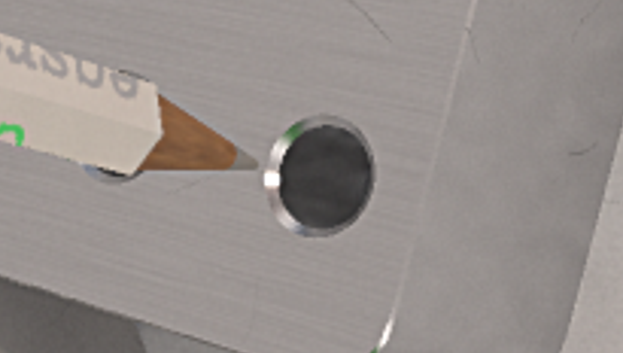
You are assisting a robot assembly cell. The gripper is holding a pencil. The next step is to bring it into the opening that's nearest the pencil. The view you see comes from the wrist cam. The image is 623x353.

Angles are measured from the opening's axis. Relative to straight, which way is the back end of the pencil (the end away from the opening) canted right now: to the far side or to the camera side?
Far side

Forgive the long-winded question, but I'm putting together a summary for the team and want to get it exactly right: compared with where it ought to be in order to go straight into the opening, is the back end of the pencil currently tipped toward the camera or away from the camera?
Away

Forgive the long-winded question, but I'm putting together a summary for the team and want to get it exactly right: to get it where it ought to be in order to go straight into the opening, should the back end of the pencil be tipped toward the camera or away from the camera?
Toward

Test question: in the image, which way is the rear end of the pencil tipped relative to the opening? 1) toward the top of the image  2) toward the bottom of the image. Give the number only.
1

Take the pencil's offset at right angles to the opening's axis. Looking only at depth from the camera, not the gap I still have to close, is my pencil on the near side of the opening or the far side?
It's on the near side.

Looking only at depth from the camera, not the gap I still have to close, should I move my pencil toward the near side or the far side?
Toward the far side.

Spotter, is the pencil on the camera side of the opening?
Yes
